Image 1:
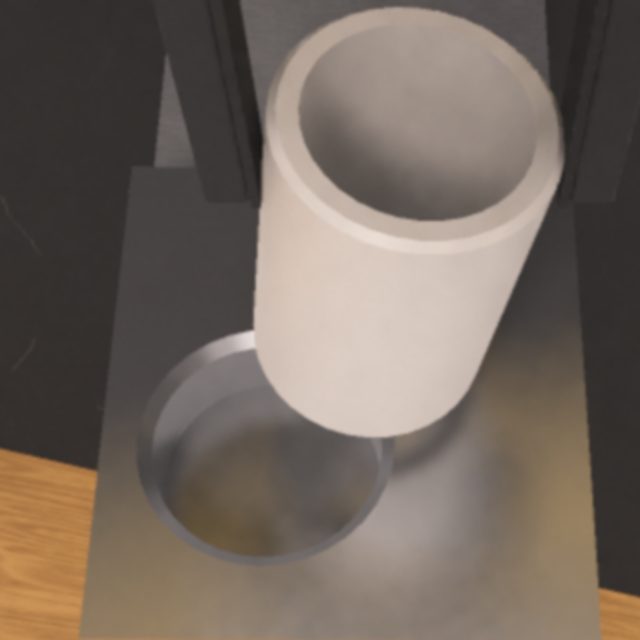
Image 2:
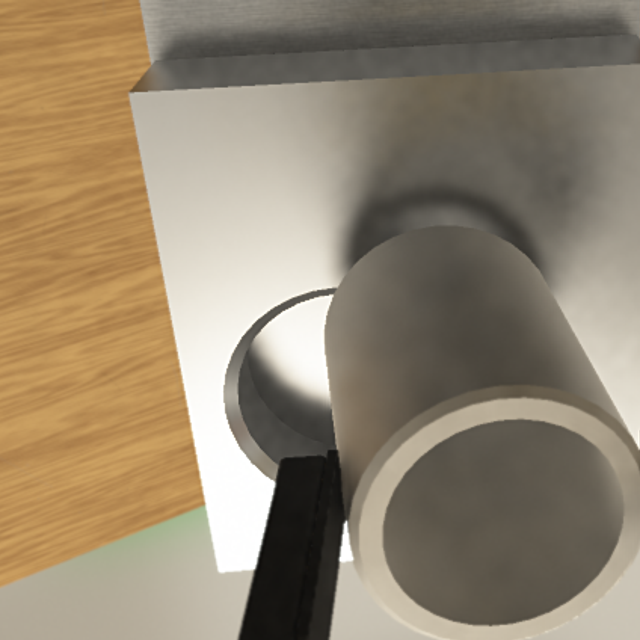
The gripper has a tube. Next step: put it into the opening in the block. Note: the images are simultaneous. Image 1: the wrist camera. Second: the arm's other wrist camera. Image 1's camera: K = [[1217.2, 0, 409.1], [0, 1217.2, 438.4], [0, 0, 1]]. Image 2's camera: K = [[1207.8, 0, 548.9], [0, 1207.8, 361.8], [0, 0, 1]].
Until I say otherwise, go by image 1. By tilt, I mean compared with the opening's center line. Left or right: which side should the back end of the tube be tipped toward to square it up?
Left
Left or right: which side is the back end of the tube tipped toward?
Right
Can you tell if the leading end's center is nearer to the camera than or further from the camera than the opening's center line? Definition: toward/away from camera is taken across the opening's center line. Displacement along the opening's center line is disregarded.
Further
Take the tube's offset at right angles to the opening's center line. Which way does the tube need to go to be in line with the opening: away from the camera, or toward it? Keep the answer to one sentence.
It needs to go toward the camera.
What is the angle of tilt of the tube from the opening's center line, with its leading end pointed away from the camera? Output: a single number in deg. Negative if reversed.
1
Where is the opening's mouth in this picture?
[266, 442]
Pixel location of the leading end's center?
[369, 332]
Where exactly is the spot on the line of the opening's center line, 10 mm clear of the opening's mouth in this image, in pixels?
[260, 415]
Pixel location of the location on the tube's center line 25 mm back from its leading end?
[390, 242]
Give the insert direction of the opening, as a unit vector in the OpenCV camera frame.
[-0.03, 0.41, 0.91]
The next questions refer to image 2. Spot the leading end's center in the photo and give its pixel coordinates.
[442, 336]
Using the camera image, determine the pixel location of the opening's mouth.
[349, 400]
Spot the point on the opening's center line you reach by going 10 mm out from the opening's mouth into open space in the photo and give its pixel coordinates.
[347, 431]
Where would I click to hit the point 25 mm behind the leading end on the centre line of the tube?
[469, 416]
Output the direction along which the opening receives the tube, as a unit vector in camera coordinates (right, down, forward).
[-0.10, -0.45, 0.89]
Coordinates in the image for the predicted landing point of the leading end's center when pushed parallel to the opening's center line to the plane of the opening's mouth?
[440, 311]
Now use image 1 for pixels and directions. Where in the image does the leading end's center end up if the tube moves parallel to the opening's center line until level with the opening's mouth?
[369, 360]
